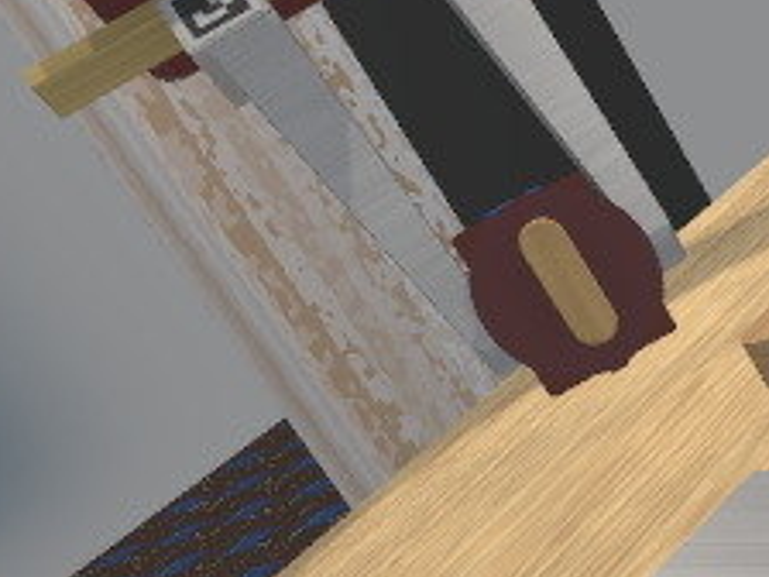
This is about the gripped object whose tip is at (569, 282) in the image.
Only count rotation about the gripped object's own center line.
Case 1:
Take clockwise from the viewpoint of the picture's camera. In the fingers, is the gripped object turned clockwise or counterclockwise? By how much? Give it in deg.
4 deg clockwise
